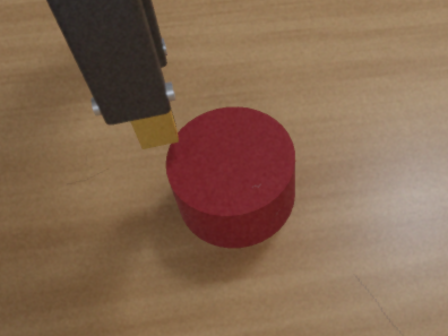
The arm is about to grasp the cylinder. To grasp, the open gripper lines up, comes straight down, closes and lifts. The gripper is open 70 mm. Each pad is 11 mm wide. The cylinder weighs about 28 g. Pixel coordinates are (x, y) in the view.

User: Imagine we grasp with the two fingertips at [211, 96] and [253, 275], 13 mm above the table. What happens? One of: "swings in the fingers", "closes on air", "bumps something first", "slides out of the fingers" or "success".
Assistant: success
